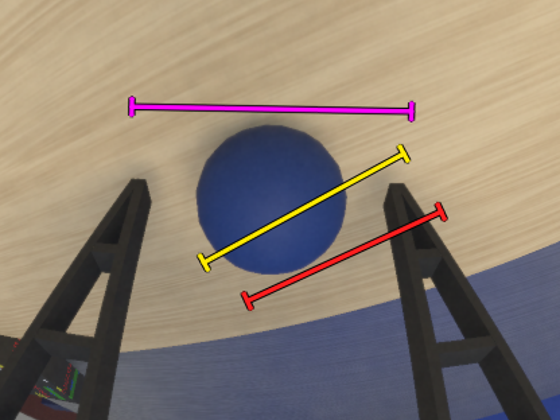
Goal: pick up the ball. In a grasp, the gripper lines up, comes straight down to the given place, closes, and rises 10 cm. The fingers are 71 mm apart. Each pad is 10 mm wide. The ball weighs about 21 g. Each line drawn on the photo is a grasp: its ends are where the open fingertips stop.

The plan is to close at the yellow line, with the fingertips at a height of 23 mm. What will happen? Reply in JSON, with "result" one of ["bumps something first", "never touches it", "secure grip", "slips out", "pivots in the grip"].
{"result": "secure grip"}
